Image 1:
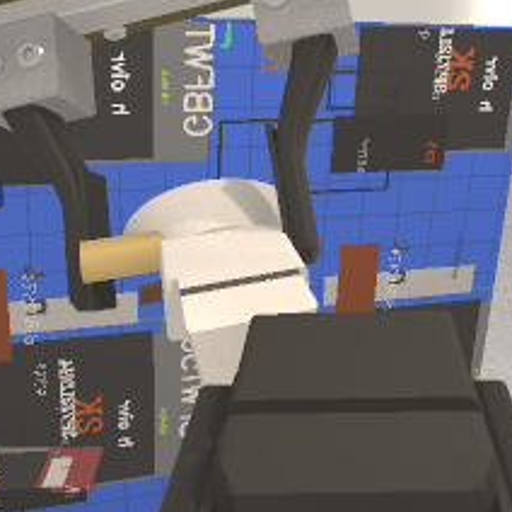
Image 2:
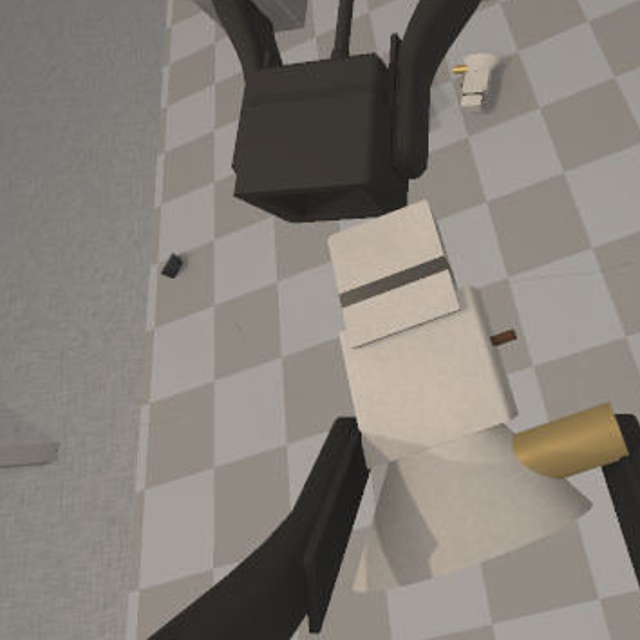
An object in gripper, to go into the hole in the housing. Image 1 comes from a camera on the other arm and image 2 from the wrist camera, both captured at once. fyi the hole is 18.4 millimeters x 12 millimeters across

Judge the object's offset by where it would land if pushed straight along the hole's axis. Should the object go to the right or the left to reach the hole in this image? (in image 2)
The left

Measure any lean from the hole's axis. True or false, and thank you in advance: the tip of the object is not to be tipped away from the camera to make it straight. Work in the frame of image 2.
True

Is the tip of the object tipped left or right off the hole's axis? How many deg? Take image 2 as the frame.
Left, 16°

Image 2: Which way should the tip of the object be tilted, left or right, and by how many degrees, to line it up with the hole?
Right, 16 degrees

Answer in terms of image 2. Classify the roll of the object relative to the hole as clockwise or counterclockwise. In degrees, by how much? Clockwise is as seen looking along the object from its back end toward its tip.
Clockwise, 1°

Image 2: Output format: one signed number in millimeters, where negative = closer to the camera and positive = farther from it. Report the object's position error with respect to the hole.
-5
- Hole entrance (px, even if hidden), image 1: (352, 378)
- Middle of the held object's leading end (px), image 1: (257, 356)
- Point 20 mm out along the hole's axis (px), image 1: (350, 293)
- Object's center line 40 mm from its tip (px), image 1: (216, 236)
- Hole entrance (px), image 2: (325, 205)
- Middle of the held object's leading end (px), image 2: (389, 226)
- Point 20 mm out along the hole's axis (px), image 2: (312, 328)
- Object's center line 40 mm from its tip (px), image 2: (461, 500)
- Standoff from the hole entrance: 0.4 cm
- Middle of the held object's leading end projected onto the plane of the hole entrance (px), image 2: (390, 200)
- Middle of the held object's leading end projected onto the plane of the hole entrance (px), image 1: (252, 378)
